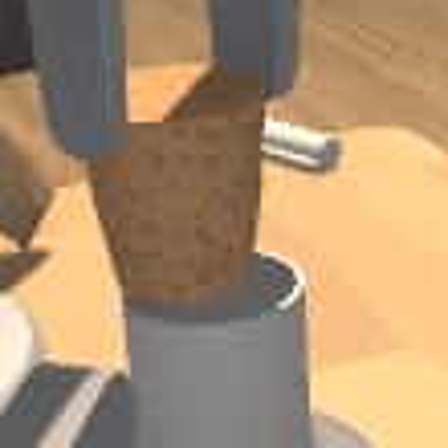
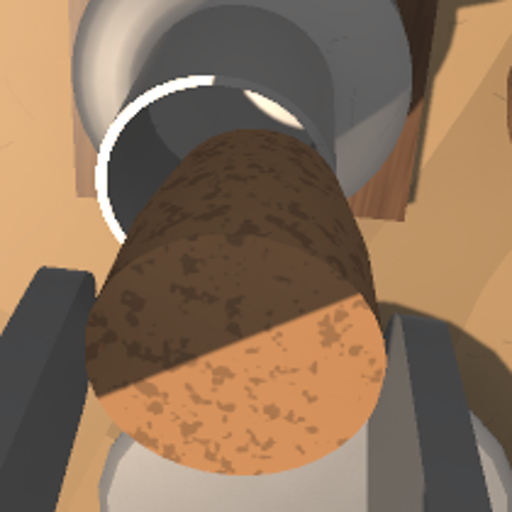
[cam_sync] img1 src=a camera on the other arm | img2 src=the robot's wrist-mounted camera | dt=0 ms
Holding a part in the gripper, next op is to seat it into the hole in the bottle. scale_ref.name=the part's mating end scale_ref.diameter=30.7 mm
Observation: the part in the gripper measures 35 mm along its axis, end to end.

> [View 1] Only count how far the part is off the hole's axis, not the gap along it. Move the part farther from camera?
Yes
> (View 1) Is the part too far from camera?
No
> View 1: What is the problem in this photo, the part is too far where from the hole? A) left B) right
A
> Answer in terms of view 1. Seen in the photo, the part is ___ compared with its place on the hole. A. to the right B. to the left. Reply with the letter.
B
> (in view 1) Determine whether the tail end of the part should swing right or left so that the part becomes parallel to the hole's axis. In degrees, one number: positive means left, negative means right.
0
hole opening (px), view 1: (212, 284)
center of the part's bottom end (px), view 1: (184, 275)
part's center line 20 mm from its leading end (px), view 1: (176, 173)
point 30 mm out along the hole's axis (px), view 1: (202, 133)
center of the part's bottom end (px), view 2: (254, 209)
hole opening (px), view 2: (214, 188)
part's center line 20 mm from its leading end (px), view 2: (244, 288)
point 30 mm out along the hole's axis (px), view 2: (188, 307)
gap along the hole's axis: 4.0 mm
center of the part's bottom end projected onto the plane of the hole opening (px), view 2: (256, 196)
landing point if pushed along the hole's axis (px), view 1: (185, 294)
